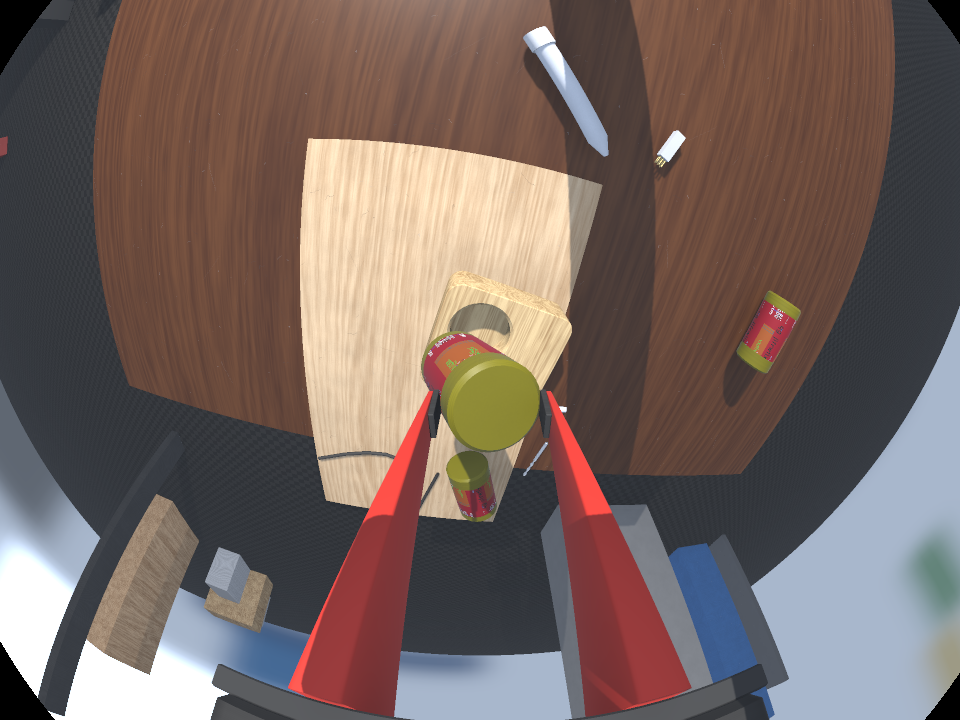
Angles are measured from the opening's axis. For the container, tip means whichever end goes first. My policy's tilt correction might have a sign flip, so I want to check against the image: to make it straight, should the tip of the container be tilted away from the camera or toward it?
The tip should be tilted toward the camera.
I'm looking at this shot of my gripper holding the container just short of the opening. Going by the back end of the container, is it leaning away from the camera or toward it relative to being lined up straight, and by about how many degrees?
Toward the camera, 16°
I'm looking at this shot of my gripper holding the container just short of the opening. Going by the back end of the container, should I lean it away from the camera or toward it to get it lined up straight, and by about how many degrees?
Away from the camera, 16°
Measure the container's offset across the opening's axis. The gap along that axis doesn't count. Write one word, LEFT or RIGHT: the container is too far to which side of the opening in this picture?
LEFT
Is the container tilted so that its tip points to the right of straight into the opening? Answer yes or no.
no
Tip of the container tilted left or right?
Left
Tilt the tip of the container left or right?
Right
